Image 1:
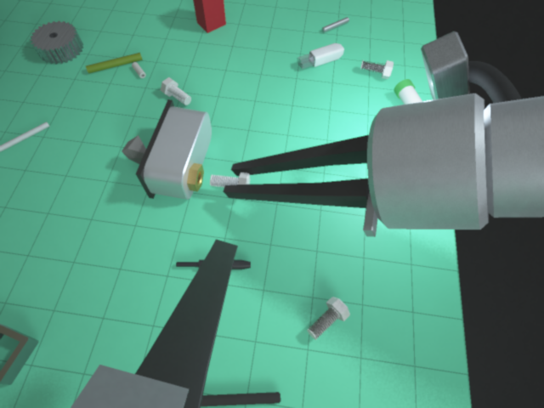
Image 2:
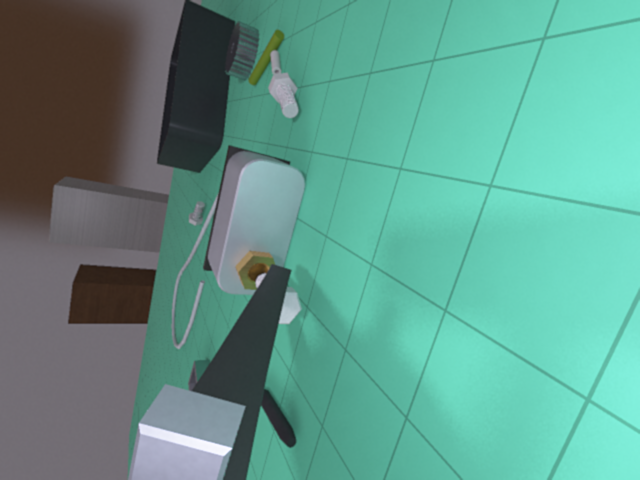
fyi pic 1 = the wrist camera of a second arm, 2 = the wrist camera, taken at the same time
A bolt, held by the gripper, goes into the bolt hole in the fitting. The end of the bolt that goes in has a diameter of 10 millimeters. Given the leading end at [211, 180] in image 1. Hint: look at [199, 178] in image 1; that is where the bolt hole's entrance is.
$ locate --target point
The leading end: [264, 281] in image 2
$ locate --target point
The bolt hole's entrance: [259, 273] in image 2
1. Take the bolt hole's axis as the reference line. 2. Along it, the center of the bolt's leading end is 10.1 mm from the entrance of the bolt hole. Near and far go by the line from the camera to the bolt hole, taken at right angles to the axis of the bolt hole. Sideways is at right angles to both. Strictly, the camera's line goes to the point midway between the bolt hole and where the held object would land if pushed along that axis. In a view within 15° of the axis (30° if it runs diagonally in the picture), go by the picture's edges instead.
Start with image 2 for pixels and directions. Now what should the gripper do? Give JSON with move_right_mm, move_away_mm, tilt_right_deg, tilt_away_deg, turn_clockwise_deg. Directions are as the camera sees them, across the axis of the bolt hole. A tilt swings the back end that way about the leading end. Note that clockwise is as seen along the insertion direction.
{"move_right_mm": 0.1, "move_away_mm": -0.1, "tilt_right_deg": -1, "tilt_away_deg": 4, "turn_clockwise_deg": 0}

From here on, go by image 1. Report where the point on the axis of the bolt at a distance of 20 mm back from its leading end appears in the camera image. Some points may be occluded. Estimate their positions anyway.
[234, 182]

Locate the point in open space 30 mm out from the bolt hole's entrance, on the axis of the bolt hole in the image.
[234, 184]

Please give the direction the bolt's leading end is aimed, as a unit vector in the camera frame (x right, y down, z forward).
[-0.99, -0.10, 0.07]

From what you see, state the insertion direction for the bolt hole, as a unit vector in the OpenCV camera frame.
[-0.98, -0.18, 0.08]

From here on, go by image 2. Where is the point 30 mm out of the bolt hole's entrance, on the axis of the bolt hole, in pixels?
[277, 300]

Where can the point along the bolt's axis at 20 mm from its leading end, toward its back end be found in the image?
[276, 298]

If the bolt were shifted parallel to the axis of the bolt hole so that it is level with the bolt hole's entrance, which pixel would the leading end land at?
[259, 273]

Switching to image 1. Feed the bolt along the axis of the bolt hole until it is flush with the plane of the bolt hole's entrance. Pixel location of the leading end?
[199, 178]

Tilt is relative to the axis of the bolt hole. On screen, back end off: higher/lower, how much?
Higher, 4°
